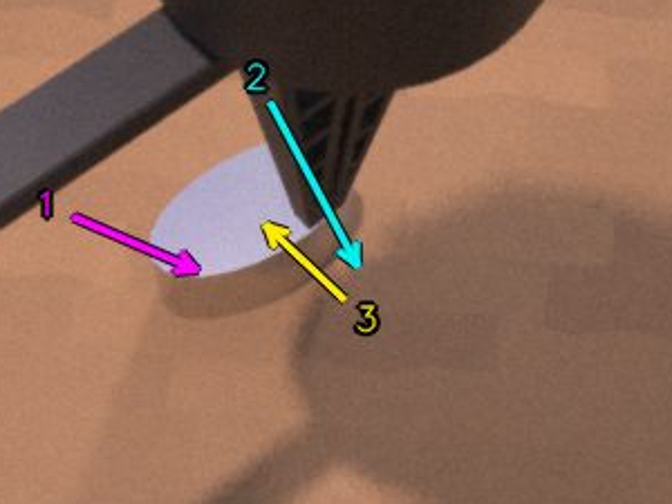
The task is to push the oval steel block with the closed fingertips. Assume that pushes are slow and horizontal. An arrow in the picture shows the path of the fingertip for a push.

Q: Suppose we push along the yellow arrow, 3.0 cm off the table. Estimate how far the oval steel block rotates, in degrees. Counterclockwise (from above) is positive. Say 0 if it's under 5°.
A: 0
